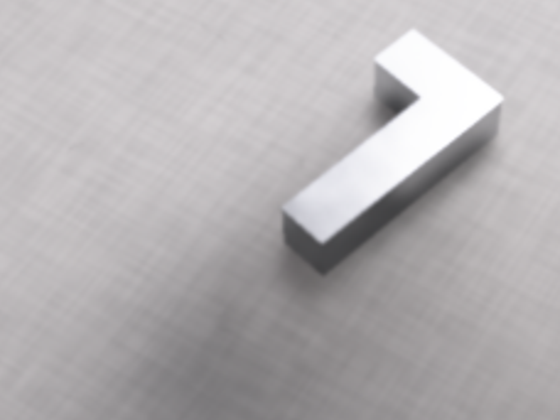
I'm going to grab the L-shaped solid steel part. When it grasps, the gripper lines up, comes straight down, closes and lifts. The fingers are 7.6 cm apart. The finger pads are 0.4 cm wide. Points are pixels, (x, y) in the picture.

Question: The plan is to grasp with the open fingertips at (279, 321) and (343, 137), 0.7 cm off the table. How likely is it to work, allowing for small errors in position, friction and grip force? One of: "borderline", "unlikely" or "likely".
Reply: unlikely
